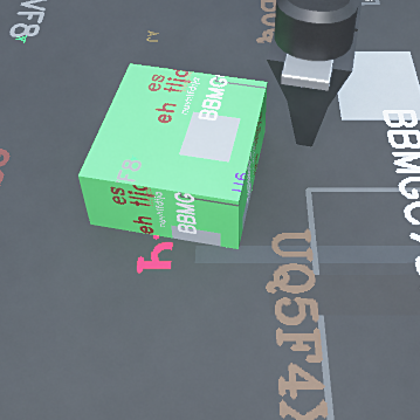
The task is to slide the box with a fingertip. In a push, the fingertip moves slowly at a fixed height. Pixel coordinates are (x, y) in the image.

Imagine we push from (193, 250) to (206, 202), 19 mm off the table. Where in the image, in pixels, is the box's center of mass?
(181, 151)

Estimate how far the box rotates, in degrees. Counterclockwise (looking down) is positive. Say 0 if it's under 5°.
8
